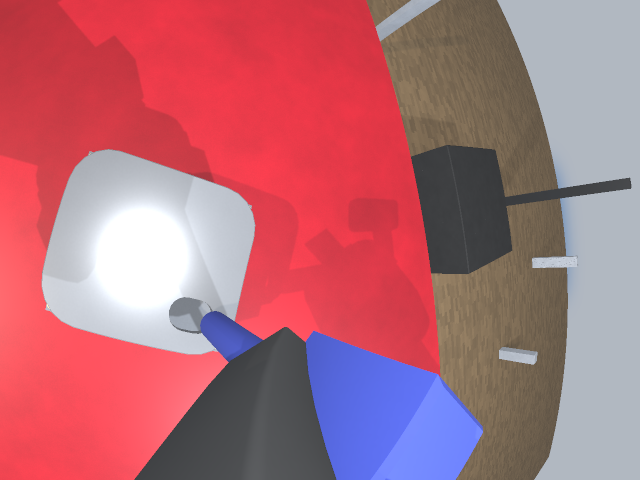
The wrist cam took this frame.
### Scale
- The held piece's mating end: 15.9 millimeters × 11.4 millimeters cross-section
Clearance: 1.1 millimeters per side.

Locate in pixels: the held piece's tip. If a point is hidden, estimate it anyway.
(219, 329)
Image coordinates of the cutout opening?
(191, 315)
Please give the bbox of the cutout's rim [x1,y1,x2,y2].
[168, 297, 213, 333]
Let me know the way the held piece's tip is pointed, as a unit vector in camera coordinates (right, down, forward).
[-0.54, 0.02, 0.84]
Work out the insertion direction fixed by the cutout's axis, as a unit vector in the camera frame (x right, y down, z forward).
[-0.51, 0.06, 0.86]
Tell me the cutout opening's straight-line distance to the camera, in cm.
12.7 cm
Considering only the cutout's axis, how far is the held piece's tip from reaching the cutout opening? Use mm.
Hard to tell when looking along the axis: probably 0 to 9 mm. A look from the side would settle it.
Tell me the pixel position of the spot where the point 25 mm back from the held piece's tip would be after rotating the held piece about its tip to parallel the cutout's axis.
(238, 345)
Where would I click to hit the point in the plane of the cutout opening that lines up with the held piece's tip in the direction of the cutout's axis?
(215, 326)
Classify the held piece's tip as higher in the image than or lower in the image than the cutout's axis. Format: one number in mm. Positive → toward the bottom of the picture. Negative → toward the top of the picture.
+4.6
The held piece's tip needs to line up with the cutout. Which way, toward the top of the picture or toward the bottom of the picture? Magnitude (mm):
Up, 4.6 mm
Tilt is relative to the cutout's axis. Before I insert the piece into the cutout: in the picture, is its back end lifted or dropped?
Dropped
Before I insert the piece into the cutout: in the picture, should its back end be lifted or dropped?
Lifted
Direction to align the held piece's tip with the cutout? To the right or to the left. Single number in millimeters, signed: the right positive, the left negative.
-9.6
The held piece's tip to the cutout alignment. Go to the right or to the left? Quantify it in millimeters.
Left, 9.6 mm
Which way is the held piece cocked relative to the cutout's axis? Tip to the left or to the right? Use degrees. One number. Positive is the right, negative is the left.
-2
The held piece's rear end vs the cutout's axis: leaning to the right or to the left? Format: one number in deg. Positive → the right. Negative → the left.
+2
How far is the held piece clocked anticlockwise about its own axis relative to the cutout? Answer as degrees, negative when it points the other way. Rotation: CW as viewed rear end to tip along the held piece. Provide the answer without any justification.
-28
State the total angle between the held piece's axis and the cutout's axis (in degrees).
3°
